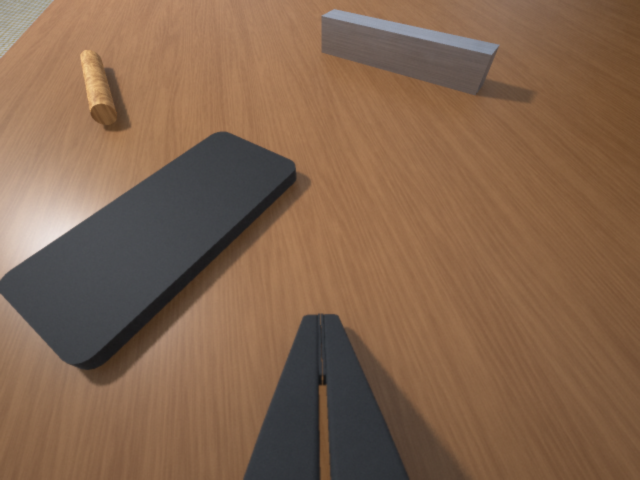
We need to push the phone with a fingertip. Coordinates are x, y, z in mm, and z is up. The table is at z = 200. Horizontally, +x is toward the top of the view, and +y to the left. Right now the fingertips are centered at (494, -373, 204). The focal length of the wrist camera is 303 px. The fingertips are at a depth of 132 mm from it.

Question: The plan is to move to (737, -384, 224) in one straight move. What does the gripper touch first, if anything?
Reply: Nothing
